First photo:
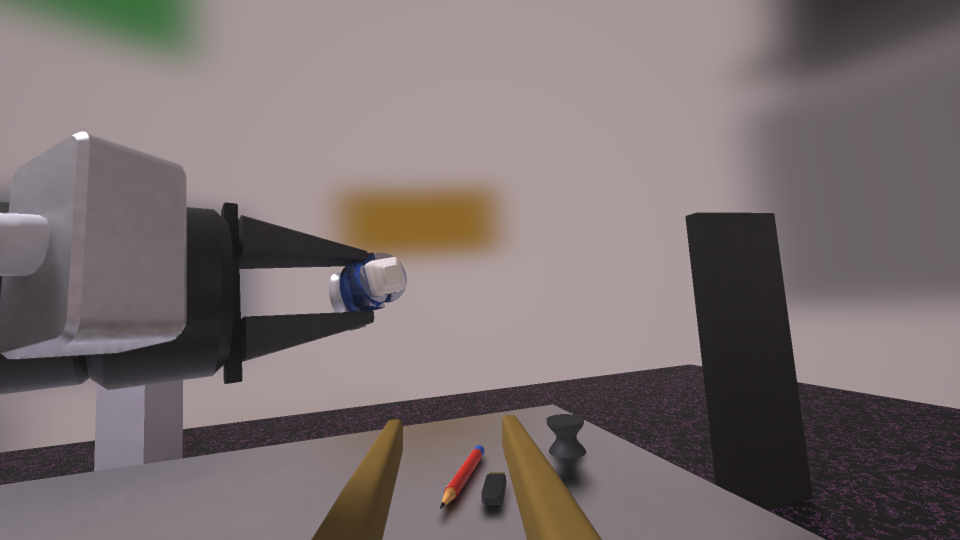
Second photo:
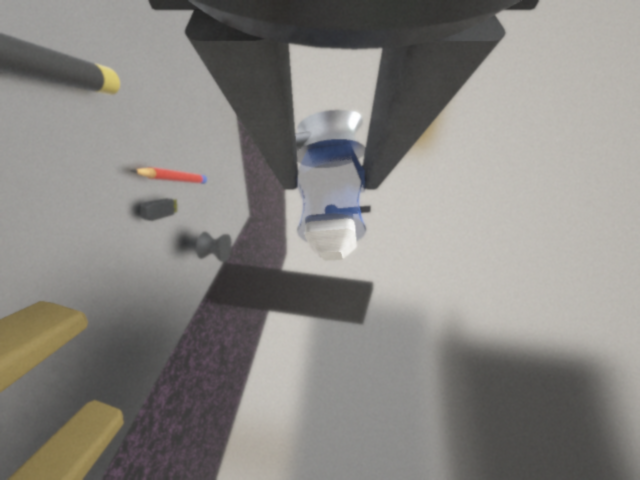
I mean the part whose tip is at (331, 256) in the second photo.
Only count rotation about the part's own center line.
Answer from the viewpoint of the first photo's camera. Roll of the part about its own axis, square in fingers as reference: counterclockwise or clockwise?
Counterclockwise

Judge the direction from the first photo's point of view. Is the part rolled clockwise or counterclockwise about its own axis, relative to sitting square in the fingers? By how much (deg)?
10° counterclockwise

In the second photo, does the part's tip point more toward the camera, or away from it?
Toward
